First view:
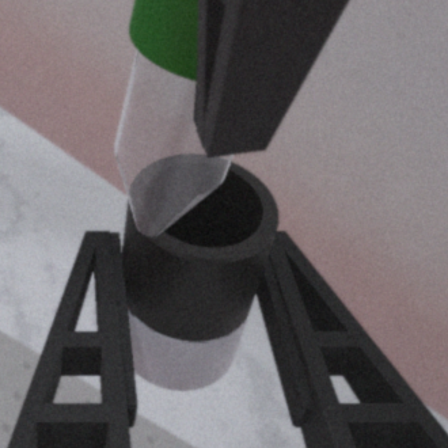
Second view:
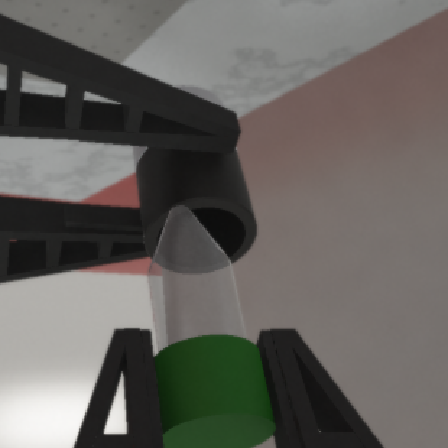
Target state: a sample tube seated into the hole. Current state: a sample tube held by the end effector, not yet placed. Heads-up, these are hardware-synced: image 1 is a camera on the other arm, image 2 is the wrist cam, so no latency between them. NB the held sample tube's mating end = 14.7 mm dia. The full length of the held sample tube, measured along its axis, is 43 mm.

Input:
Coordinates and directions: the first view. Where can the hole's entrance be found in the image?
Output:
[203, 202]

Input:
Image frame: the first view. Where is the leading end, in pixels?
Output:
[149, 226]

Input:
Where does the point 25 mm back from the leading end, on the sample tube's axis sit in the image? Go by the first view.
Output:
[193, 81]

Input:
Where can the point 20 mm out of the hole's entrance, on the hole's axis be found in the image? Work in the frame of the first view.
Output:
[225, 97]

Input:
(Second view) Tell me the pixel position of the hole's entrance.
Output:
[200, 238]

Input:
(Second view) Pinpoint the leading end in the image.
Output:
[179, 211]

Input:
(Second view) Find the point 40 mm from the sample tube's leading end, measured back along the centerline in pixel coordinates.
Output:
[213, 416]

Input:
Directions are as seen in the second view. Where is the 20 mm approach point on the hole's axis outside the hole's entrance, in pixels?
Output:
[216, 320]

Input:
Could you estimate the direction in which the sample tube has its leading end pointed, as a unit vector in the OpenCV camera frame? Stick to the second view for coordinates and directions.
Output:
[-0.08, -0.81, 0.57]

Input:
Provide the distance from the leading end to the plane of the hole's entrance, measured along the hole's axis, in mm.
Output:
2.1 mm

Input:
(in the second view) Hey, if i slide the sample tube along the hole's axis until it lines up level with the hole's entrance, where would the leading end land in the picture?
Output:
[177, 203]

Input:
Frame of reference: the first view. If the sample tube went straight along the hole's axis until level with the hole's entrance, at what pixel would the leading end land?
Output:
[147, 236]

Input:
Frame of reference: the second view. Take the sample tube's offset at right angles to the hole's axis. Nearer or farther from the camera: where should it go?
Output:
farther

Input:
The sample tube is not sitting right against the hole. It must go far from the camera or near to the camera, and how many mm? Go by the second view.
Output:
Far from the camera, by 10.9 mm.

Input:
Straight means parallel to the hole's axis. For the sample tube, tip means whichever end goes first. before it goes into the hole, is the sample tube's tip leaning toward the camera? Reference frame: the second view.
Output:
yes

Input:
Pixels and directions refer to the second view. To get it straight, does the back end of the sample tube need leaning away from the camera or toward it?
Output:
Toward the camera

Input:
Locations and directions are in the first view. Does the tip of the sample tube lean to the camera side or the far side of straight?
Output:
It leans to the camera side, by 4°.
